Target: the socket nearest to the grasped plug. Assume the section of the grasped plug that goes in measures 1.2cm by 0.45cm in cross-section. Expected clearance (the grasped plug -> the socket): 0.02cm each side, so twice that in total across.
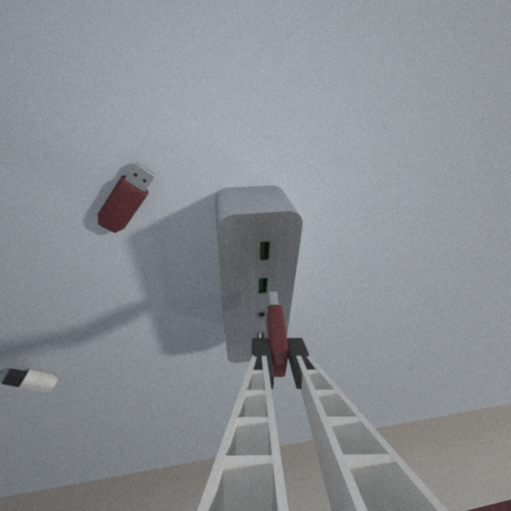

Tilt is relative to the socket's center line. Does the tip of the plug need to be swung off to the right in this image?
No.

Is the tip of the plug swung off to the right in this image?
Yes.

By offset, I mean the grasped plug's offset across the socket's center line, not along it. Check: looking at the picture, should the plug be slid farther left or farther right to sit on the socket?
Farther left

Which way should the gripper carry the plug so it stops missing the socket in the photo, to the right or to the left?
It should carry it to the left.
